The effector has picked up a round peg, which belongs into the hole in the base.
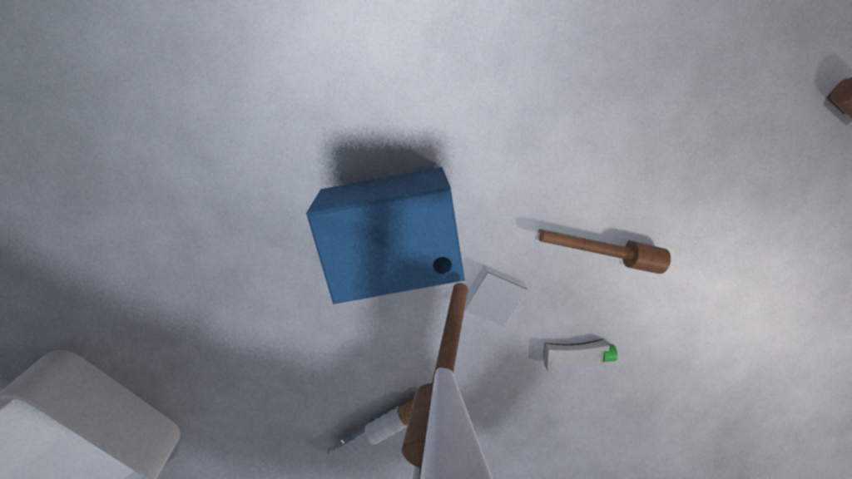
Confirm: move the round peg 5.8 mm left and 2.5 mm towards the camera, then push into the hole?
Not yet. Tilt the round peg's tail end 17 degrees right and 9 degrees towards the camera, pivoting on its tip. Then make that move, and slide it straight in.
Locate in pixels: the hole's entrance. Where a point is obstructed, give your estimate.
(442, 265)
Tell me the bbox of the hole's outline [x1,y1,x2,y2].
[432, 257, 451, 273]
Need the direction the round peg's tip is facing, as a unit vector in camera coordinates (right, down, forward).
[0.20, -0.56, 0.80]
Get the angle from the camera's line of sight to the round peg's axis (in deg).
42 degrees
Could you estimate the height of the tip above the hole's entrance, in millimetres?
21.9 mm
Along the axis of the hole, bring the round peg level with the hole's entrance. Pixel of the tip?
(454, 267)
